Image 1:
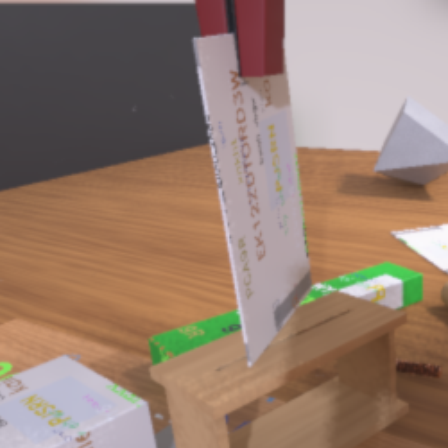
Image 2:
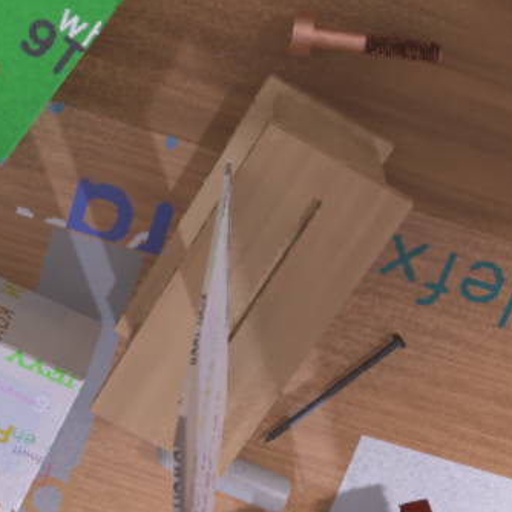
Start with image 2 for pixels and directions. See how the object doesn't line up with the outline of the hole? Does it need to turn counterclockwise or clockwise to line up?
clockwise
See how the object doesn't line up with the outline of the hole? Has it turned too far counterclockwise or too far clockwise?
counterclockwise
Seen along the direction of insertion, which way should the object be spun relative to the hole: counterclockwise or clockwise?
It should be spun clockwise.
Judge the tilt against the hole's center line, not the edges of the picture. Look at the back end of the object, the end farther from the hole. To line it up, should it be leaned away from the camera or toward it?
Toward it
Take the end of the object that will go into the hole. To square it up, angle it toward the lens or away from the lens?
Away from the lens
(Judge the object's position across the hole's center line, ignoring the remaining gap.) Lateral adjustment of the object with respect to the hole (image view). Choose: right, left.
Right
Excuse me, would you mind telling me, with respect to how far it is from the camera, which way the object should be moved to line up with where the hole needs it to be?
Farther from the camera
